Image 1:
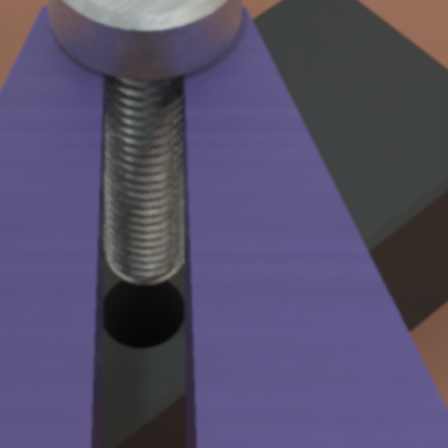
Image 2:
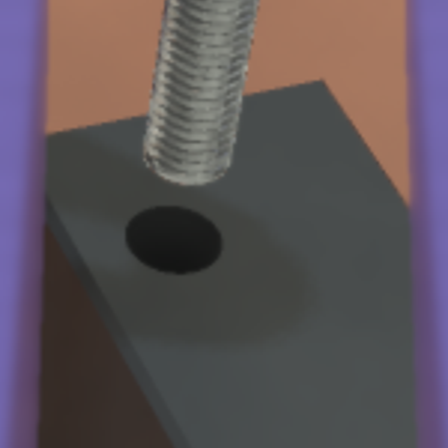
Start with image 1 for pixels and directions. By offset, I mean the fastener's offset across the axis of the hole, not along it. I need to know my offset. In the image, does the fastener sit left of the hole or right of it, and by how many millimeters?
Right of it, 1.0 mm
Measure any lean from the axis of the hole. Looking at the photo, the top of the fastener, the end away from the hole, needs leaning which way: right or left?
left
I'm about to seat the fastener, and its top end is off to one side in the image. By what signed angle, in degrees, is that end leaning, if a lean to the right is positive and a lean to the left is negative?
4°
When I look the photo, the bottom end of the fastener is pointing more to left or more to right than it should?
left
